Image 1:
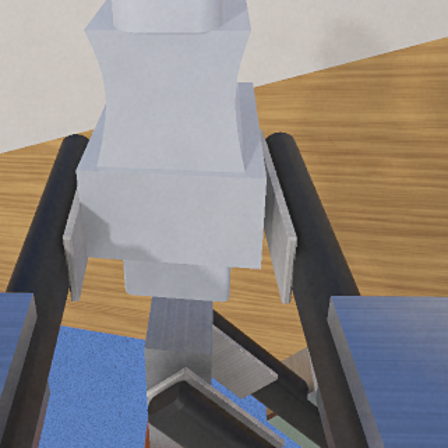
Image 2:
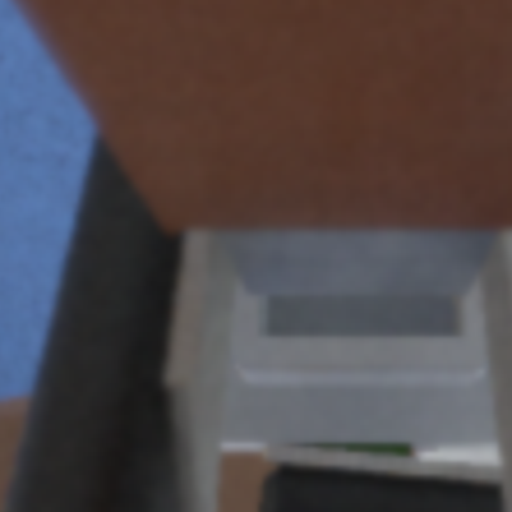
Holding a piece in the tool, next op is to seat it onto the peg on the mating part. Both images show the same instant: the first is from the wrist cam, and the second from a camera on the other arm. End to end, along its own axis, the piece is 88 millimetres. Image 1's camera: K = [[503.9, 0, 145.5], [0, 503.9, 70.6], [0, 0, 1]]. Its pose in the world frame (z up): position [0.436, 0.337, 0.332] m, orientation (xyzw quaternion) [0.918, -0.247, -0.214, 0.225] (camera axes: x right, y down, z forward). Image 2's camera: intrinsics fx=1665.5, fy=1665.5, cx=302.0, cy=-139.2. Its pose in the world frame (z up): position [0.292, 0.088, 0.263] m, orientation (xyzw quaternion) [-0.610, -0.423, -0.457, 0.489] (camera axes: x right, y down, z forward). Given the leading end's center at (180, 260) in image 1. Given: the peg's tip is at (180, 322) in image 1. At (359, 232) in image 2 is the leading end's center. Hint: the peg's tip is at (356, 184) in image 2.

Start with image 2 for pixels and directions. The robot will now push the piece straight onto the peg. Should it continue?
Yes. It's lined up and straight, so guide it straight on.

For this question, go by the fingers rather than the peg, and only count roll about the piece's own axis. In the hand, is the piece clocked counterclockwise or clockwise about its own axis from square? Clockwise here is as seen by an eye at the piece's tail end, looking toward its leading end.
clockwise

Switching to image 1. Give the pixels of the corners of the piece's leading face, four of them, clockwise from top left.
(139, 224), (228, 229), (229, 303), (124, 295)

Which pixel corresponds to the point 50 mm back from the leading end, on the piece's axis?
(176, 98)

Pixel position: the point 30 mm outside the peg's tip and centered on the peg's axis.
(178, 243)

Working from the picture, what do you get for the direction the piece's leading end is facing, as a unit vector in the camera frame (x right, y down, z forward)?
[0.04, 0.92, 0.40]

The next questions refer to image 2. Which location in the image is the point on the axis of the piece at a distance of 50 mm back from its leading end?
(359, 294)

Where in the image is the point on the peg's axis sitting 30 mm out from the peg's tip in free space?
(357, 238)

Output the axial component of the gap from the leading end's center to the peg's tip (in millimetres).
24.4 mm

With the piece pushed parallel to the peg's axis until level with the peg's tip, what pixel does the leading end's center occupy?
(359, 188)

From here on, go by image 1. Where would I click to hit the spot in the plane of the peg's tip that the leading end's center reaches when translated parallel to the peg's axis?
(181, 323)
